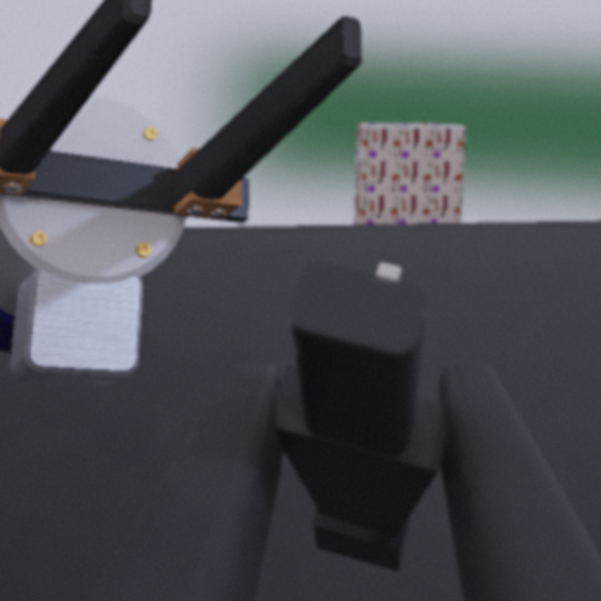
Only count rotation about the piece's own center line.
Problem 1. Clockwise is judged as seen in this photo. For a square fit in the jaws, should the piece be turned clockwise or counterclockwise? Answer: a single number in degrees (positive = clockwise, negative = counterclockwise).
-15

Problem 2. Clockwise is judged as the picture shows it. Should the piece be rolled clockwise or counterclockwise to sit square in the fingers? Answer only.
Counterclockwise

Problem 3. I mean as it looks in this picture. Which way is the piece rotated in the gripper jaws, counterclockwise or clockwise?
Clockwise

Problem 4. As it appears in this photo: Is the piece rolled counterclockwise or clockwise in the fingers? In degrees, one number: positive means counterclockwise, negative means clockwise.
-15
